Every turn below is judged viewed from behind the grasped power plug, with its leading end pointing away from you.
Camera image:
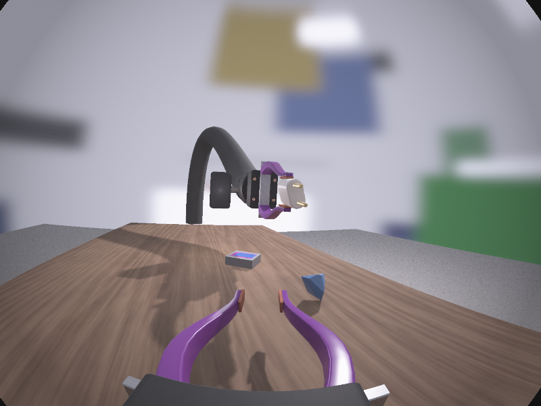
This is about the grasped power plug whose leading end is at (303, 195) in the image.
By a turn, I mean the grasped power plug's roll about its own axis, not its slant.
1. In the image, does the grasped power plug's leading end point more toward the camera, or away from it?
toward

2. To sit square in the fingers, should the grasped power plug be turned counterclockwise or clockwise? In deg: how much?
counterclockwise, 18.7 degrees
